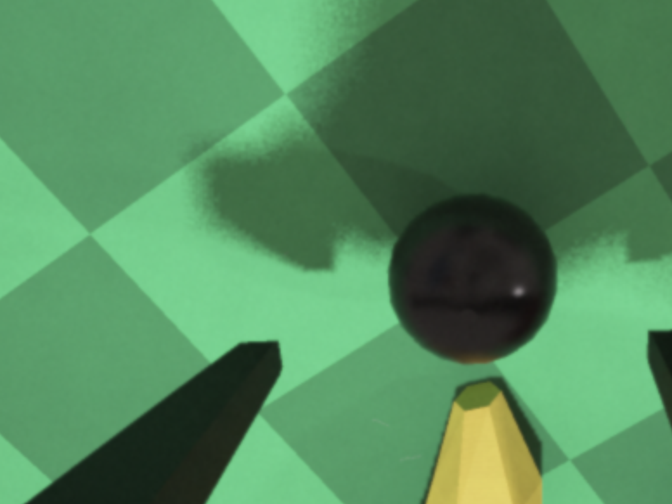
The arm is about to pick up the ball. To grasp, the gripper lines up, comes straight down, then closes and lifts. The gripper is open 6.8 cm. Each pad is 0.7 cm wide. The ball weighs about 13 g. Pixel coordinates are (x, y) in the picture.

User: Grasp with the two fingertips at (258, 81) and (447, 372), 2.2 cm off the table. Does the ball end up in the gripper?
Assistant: No
